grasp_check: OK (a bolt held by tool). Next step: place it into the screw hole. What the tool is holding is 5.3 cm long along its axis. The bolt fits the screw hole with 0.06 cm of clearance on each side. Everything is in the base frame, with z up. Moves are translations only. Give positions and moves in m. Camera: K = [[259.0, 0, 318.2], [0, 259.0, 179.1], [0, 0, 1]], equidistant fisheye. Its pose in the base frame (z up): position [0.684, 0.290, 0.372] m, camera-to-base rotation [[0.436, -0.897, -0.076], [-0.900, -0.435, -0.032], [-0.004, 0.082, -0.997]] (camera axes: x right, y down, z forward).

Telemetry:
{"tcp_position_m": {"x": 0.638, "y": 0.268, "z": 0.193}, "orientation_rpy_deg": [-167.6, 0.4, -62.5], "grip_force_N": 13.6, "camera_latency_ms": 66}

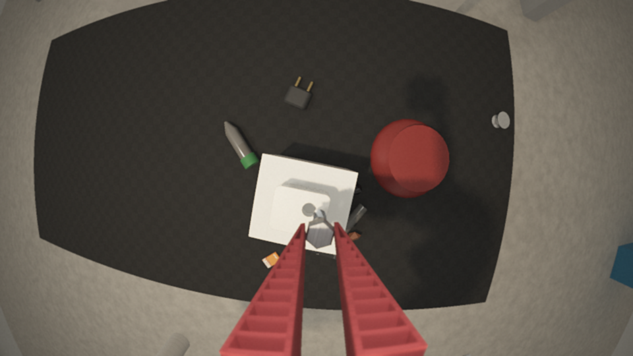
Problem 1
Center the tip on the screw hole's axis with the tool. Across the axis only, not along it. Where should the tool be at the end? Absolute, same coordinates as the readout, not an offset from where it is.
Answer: {"x": 0.637, "y": 0.278, "z": 0.193}
